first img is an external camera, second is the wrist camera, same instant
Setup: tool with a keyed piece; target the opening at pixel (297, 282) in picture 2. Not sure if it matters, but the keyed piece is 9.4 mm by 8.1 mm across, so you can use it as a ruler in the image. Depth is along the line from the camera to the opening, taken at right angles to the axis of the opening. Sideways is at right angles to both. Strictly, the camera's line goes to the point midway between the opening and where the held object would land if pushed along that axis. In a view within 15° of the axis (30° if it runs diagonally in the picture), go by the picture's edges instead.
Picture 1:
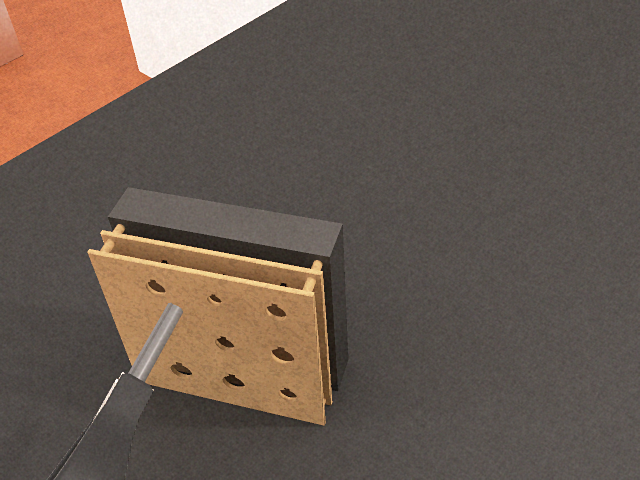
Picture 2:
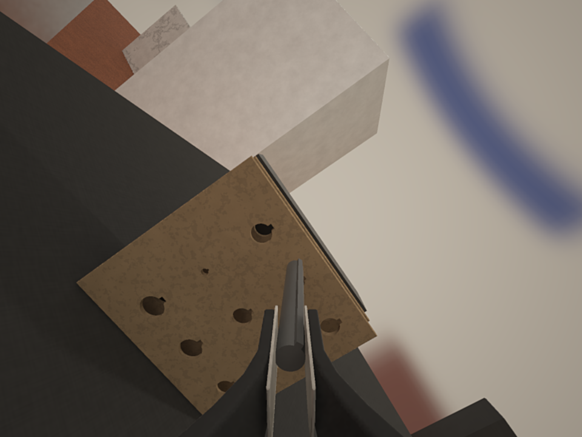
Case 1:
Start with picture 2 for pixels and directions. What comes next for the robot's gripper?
Tilt the keyed piece's tail end 2° right, pivoting on its leading end. Twist it 26° clockwise, as seen from its tail end. Shift the keyed piece 0.8 mm right and 15.9 mm away from the camera. Then push it straight in.

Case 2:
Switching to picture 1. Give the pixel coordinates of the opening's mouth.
[214, 301]

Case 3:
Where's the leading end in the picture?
[175, 309]

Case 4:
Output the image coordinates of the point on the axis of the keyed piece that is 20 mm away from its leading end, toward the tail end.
[158, 340]

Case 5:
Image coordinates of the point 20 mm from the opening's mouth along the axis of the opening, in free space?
[200, 330]

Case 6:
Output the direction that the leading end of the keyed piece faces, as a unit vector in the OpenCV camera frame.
[0.31, -0.71, 0.63]

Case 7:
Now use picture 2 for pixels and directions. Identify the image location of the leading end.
[294, 268]

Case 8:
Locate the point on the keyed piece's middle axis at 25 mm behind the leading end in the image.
[293, 294]

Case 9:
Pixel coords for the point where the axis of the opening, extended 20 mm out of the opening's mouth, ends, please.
[298, 301]

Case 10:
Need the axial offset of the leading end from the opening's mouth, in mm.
15.9

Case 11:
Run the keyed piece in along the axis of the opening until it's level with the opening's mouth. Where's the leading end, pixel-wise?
[294, 256]

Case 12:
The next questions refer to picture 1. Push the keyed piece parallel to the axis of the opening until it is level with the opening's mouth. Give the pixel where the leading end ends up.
[187, 286]

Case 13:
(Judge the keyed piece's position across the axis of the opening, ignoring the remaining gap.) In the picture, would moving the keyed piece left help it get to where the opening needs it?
No

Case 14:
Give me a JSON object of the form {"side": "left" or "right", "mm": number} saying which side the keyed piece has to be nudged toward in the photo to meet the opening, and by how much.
{"side": "right", "mm": 15.9}
